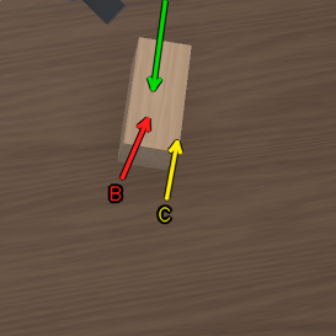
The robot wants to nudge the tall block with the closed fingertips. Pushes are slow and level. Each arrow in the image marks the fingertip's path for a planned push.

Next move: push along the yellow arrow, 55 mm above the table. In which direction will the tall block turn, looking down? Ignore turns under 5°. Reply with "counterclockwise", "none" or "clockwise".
counterclockwise
